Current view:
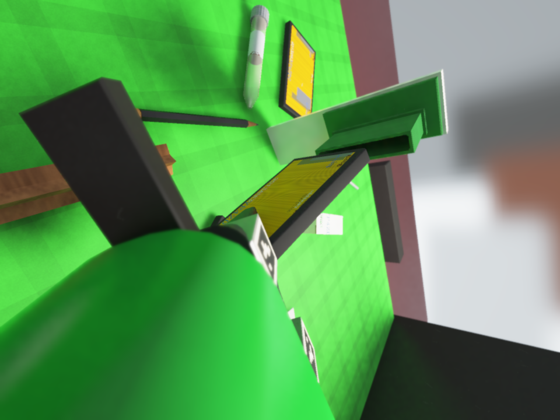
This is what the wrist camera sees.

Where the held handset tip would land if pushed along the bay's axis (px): (342, 144)
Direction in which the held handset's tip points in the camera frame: [0.66, -0.63, 0.41]
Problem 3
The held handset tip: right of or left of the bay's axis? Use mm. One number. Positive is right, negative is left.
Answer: -13
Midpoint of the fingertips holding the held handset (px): (256, 224)
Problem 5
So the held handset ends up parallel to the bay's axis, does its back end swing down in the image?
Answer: No
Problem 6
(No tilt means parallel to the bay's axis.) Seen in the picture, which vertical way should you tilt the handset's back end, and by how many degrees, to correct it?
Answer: Up, 13.9°
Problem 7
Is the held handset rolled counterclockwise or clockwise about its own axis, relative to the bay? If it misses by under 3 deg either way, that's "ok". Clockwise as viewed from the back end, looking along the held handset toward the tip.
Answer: Counterclockwise
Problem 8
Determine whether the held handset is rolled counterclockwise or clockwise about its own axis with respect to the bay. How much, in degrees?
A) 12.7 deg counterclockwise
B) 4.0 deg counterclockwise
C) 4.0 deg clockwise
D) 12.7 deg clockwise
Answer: B
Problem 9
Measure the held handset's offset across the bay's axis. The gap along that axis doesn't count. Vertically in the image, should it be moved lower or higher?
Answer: Lower
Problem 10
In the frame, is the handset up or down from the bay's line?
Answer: It's up from the line in the frame.
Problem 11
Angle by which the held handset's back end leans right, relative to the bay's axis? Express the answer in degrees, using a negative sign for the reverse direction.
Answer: -10.8
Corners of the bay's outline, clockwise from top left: (317, 153), (407, 134), (410, 150), (321, 165)
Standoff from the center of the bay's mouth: 29 mm
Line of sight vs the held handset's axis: 49.9 deg
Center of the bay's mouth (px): (359, 151)
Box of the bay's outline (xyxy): [317, 134, 410, 165]
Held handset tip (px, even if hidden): (327, 158)
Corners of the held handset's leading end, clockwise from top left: (296, 159), (365, 148), (369, 158), (300, 166)
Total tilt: 17.8 deg
